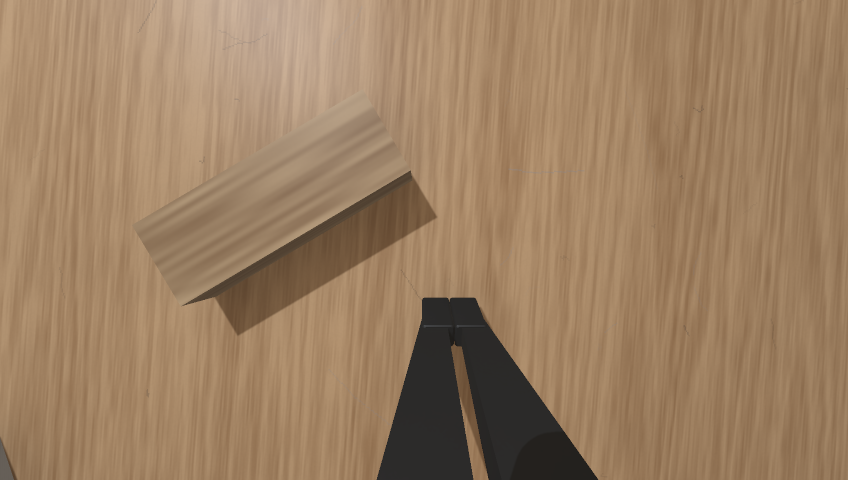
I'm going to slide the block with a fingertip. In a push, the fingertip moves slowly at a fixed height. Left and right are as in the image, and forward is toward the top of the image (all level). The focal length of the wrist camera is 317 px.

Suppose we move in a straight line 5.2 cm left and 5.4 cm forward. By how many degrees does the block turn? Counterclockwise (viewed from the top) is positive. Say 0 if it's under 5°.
38

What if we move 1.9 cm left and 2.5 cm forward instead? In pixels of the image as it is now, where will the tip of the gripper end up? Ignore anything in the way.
[395, 237]

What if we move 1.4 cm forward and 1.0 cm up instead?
[451, 270]

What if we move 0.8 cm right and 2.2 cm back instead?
[470, 368]
